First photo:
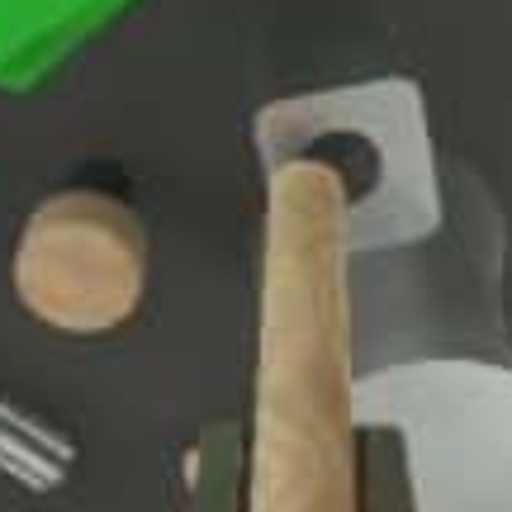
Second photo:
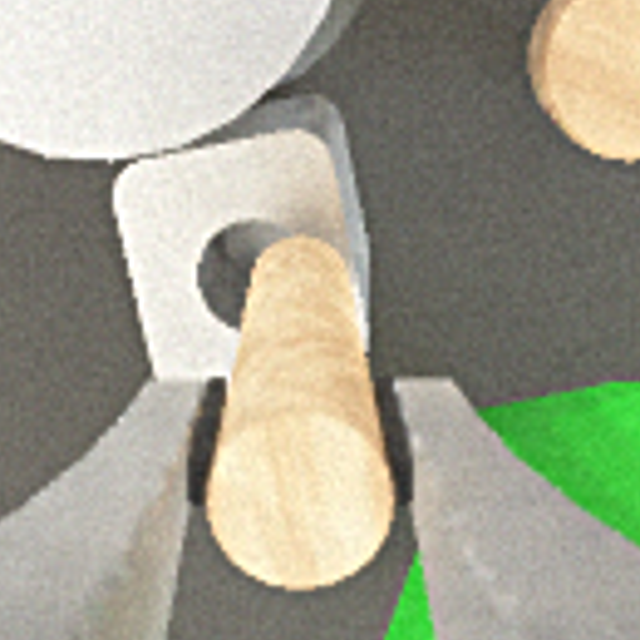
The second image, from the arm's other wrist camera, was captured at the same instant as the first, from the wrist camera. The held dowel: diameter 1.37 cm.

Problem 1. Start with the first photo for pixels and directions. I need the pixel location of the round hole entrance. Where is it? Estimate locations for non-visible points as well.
(340, 168)
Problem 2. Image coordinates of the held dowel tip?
(306, 191)
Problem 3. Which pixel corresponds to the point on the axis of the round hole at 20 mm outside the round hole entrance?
(349, 220)
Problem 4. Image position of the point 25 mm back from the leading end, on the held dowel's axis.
(305, 270)
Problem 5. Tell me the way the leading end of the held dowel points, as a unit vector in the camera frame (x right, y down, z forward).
[0.06, -0.55, 0.83]
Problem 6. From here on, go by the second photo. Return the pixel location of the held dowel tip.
(300, 285)
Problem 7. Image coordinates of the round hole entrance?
(254, 277)
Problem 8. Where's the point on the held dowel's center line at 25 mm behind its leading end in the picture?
(300, 322)
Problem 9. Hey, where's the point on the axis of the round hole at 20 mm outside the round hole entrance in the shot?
(240, 313)
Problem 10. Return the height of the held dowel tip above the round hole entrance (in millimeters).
7.6 mm
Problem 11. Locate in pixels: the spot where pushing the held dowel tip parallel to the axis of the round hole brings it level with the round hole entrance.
(303, 272)
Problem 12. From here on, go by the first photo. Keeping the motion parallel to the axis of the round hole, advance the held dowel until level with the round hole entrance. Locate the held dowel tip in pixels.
(304, 172)
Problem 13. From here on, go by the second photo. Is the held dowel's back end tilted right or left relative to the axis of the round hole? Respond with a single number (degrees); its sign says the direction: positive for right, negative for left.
3
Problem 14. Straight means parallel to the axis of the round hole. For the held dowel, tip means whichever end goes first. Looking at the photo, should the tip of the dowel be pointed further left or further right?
It should be pointed further right.
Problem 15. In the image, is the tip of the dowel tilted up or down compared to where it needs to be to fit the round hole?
down
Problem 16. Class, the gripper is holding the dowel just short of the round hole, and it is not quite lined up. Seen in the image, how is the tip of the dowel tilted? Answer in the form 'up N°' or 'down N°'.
down 4°
